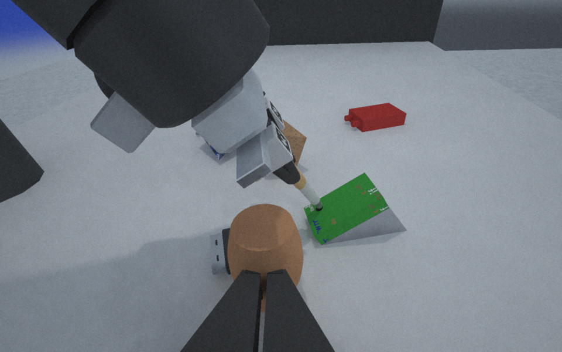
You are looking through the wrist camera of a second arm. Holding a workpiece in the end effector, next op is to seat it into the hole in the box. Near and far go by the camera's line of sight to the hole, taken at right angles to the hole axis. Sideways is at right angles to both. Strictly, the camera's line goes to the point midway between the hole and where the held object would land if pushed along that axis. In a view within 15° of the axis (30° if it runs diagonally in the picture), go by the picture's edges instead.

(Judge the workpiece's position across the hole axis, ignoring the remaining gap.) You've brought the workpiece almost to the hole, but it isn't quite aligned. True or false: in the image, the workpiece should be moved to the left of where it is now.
True
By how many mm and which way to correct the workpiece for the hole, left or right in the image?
1 mm left
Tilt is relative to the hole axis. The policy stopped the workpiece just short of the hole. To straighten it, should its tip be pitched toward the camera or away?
Its tip should be pitched toward the camera.
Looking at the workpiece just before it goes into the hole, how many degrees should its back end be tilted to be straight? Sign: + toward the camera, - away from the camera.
-5°
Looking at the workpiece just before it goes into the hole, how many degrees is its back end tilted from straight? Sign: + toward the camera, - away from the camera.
+5°
